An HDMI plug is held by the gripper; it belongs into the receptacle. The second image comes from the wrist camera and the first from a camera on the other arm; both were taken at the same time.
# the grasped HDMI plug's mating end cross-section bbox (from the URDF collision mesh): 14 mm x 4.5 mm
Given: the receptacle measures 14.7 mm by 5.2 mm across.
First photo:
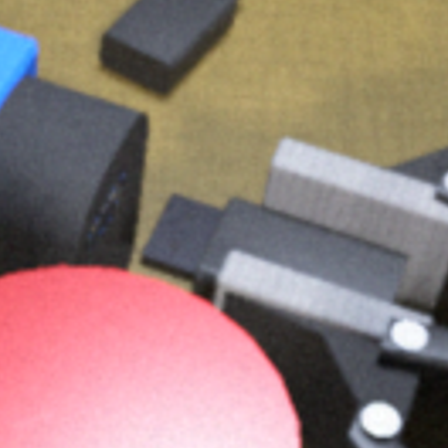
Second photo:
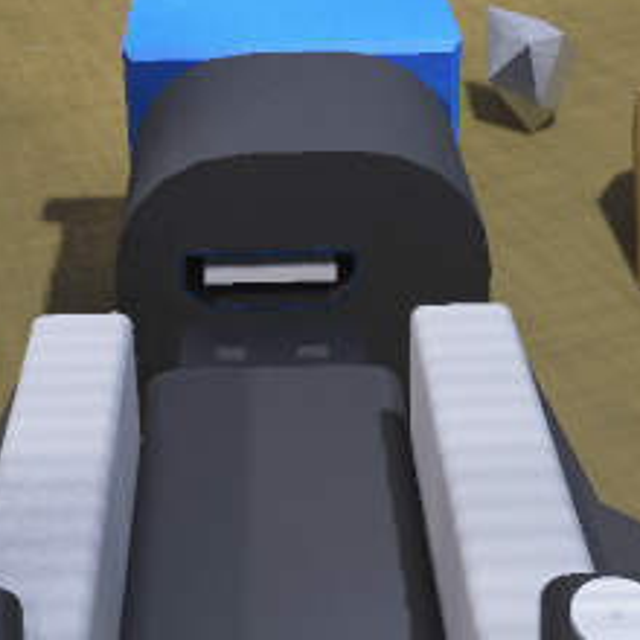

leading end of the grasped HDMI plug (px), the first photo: (155, 231)
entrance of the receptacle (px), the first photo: (106, 214)
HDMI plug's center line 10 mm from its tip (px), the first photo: (215, 252)
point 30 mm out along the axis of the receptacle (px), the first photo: (289, 276)
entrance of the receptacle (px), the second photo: (270, 280)
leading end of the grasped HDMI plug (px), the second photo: (271, 342)
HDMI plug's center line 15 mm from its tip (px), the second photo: (276, 478)
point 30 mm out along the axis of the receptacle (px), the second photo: (278, 553)
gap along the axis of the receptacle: 8 mm
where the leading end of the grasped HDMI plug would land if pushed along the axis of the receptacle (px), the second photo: (270, 282)
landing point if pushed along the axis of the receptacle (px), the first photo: (106, 215)
